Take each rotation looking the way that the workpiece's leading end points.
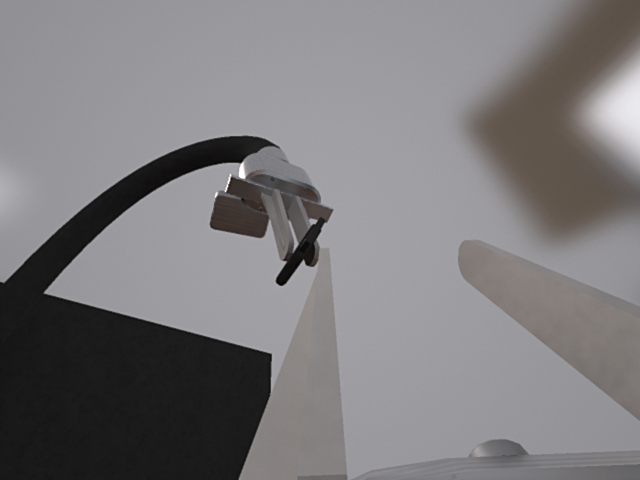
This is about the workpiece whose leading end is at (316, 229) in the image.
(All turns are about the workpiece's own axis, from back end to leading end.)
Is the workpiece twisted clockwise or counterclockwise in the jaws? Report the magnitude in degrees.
counterclockwise, 28°

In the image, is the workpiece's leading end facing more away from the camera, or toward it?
toward
